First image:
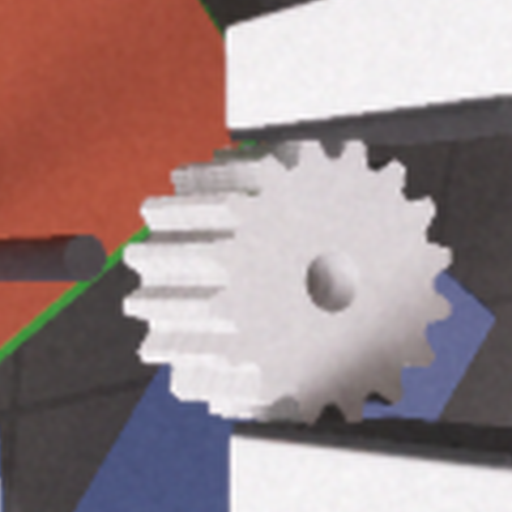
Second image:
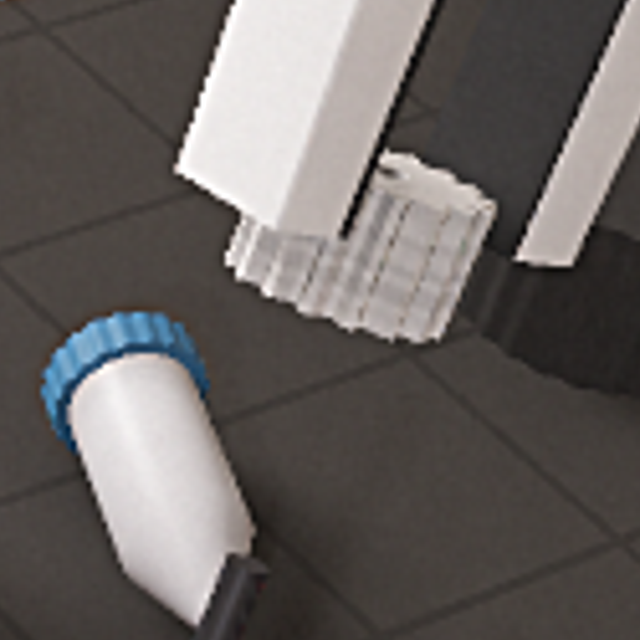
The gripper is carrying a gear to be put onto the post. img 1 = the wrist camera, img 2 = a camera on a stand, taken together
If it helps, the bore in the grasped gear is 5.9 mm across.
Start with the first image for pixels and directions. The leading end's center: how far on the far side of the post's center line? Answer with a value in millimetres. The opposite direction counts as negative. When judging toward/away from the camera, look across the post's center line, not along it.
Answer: -1

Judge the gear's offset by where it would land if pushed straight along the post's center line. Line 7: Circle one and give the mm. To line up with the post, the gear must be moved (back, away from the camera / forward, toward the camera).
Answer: Back, away from the camera, 1 mm

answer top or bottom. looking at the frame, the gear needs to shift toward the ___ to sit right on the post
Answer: top

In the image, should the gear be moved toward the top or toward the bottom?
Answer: Top
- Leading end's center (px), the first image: [241, 281]
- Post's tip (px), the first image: [85, 257]
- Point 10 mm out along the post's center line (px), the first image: [128, 256]
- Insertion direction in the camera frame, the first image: [-0.35, 0.02, 0.94]
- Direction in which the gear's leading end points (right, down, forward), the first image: [-0.35, 0.02, 0.94]
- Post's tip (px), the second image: [247, 563]
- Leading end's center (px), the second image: [334, 295]
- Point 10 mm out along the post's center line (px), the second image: [278, 490]
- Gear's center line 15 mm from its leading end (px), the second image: [383, 175]
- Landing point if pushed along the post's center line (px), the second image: [225, 559]
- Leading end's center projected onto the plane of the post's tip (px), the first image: [77, 282]
